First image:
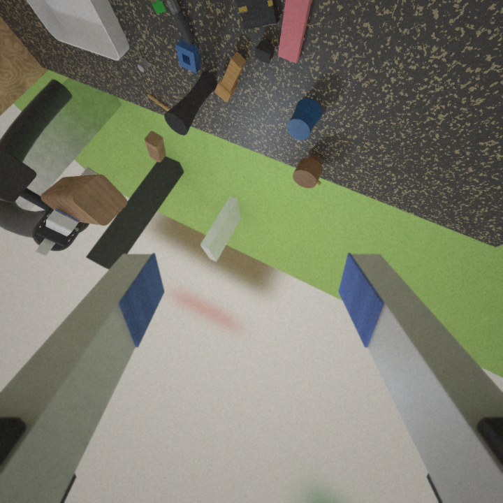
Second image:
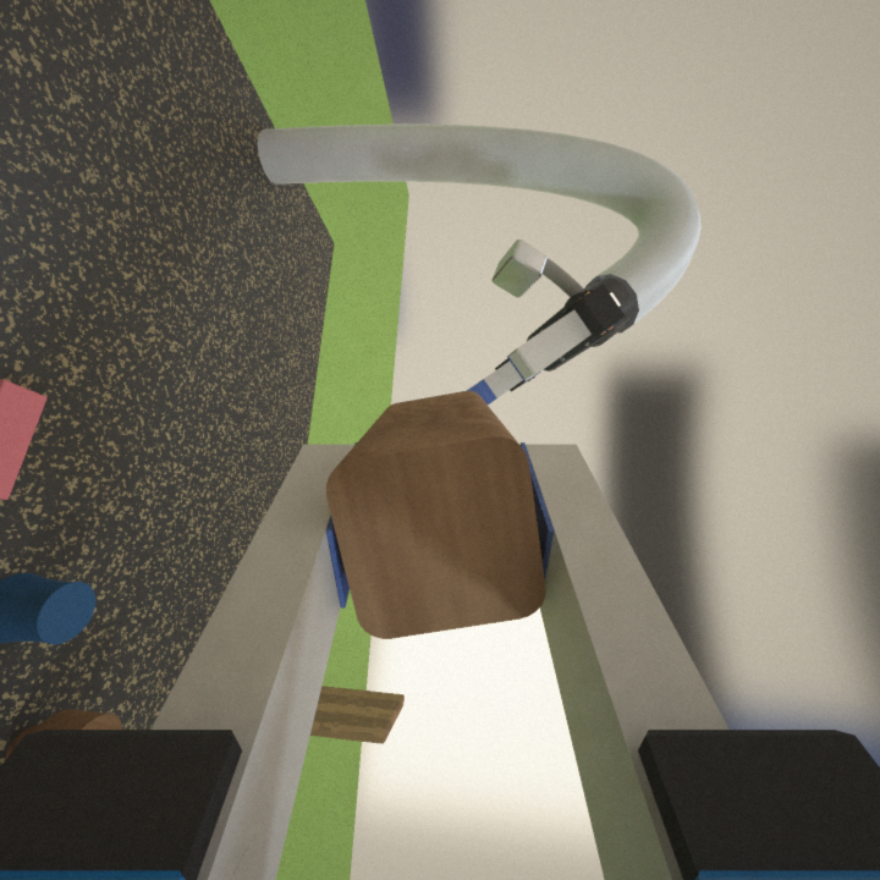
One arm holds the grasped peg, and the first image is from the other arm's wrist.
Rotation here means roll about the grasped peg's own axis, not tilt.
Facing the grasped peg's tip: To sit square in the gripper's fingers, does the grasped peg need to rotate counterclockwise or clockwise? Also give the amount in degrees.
Counterclockwise, 9.9°

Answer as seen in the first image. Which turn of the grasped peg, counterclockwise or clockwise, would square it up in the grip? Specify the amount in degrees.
Counterclockwise, 9.9°
